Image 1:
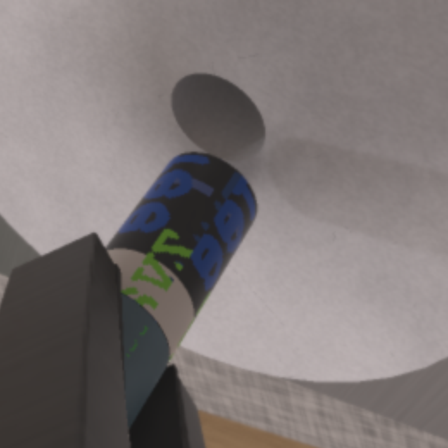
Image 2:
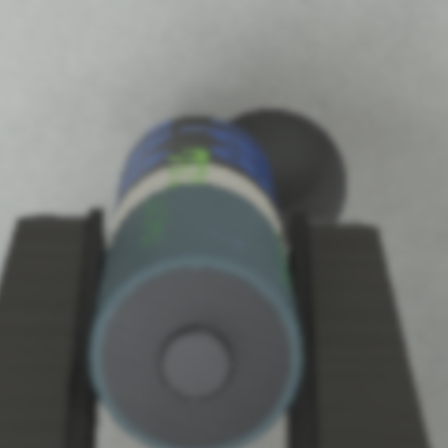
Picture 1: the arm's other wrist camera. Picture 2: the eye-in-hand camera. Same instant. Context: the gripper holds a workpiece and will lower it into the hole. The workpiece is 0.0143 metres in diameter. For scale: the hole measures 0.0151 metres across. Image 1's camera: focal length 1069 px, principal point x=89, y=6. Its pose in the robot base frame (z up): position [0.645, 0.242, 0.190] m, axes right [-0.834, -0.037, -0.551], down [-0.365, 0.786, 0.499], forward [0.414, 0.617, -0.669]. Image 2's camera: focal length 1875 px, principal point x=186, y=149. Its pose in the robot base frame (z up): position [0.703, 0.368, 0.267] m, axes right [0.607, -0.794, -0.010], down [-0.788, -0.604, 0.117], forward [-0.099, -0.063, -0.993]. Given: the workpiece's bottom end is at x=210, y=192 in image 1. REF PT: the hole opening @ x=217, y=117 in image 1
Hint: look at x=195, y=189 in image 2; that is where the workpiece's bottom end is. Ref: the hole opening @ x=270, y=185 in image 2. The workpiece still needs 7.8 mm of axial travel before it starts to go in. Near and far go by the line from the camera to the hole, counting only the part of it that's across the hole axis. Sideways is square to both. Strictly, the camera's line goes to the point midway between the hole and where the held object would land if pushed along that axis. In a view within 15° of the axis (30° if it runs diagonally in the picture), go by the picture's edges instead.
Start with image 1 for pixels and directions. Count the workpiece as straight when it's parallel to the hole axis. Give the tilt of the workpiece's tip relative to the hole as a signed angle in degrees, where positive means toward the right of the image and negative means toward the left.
-2°

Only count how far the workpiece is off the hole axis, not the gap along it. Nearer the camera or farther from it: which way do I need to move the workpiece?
Nearer the camera.

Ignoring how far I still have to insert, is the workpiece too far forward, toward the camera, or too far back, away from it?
It's too far back.

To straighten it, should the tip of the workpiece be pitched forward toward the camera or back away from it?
The tip should be pitched forward toward the camera.

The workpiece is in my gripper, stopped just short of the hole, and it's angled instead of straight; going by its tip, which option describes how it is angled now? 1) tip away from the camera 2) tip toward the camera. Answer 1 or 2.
1

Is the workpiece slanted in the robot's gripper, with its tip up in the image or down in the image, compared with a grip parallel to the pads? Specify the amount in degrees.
0°

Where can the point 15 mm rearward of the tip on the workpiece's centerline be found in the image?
x=163, y=262

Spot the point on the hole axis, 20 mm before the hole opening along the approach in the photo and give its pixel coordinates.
x=144, y=205

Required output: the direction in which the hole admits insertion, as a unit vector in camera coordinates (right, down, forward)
[0.55, -0.50, 0.67]

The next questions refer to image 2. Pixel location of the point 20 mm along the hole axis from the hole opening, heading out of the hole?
x=278, y=216

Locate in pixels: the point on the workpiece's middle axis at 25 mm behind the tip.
x=195, y=260

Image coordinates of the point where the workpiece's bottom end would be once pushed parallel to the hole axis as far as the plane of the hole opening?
x=195, y=178

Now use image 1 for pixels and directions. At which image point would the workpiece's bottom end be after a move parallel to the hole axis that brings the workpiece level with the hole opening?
x=236, y=159

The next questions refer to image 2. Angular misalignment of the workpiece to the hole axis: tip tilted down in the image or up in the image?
Up

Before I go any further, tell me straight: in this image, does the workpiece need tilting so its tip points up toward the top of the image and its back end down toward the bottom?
No
